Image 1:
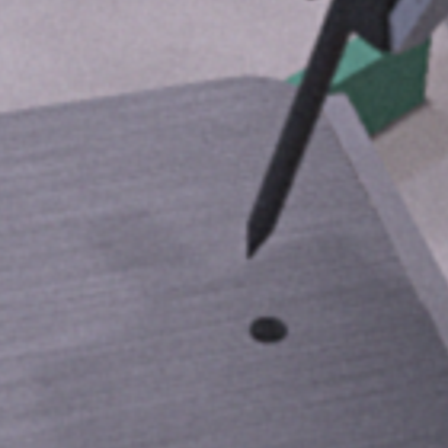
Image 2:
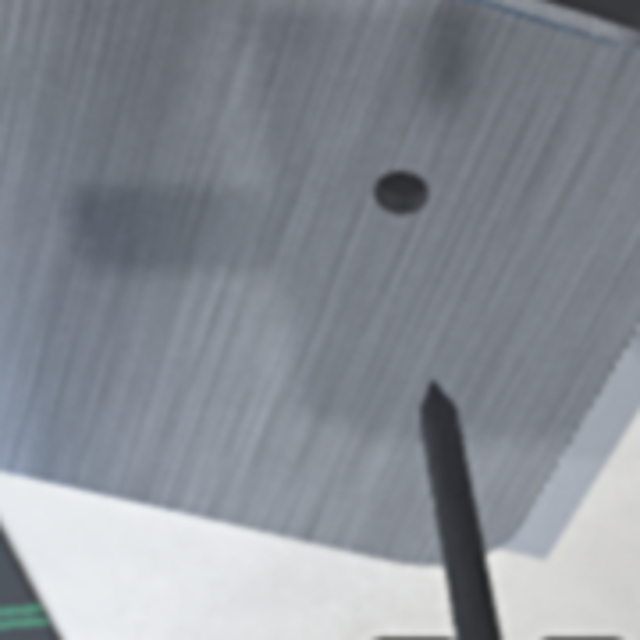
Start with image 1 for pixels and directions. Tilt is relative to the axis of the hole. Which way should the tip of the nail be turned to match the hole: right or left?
Right
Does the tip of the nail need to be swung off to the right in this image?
Yes.
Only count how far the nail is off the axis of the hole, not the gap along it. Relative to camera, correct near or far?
Far
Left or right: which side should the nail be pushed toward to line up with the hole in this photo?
right
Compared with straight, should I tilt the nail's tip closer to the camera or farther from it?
Farther from the camera.
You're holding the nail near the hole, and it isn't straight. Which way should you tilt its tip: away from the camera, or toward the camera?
away
